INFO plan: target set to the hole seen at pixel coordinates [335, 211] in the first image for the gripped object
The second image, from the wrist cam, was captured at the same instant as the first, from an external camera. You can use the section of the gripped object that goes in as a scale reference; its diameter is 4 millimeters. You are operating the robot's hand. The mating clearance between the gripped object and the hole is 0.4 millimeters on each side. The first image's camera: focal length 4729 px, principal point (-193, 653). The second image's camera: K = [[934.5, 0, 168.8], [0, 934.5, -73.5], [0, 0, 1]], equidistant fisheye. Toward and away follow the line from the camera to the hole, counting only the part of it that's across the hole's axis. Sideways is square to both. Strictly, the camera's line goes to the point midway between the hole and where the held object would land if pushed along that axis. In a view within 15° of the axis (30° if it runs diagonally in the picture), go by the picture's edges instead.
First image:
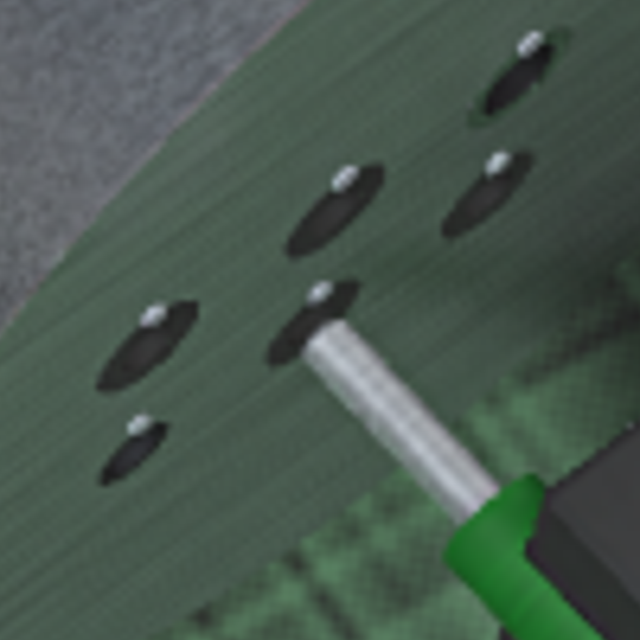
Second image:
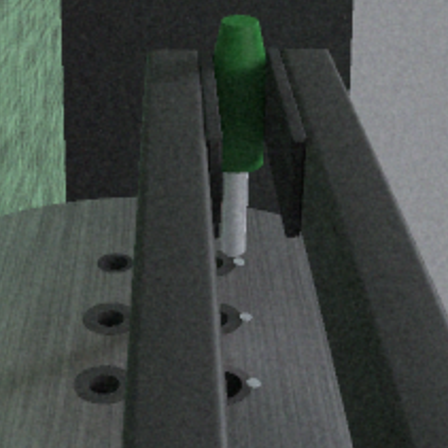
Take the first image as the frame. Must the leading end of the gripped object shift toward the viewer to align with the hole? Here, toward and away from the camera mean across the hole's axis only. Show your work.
The first image: tip at (320, 335), hole at (335, 211)
The second image: tip at (233, 252), hole at (214, 318)
Let g be the gap along the axis, d the offset away from the first image's camera, and s the offset to the right in the first image
s ≈ -6.8 mm
In the first image it looks 5.6 mm out along the axis: 0.95 g + 0.3 d = 5.6
In the second image it looks 2.9 mm across the axis (right is positive): -0.9 d + 0.44 s = 2.9
Solving: g = 8.0 mm, d = -6.5 mm
So: no

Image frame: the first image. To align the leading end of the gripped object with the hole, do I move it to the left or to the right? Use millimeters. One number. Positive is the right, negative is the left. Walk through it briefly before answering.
Tip at (320, 335), hole at (335, 211)
Gap along the axis ≈ 8.0 mm
Pushed straight in, it lands at (246, 256)
Its miss has a component of 95.9 px to the left
Scale that way ≈ 14.18 px/mm
Offset = 95.9 / 14.18 = 6.8 mm
So: +6.8

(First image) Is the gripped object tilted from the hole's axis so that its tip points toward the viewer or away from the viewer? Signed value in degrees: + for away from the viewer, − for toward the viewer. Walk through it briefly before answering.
If it were straight, the gripped object would be seen about 73° from end-on
It's seen about 73° from end-on
Its rear end leans 73 - 73 = 0°
So: 0

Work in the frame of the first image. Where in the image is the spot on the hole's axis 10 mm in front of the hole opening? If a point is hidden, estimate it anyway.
(427, 308)

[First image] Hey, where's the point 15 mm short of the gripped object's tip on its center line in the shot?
(461, 487)

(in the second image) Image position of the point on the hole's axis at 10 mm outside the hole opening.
(215, 270)

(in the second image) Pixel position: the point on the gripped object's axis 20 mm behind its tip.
(236, 150)

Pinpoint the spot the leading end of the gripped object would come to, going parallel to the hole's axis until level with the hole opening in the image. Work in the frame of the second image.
(232, 289)

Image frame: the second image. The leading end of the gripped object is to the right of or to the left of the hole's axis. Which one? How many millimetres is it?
right, 2.8 mm

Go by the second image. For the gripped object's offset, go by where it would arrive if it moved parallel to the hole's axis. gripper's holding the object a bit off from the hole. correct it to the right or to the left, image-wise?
to the left
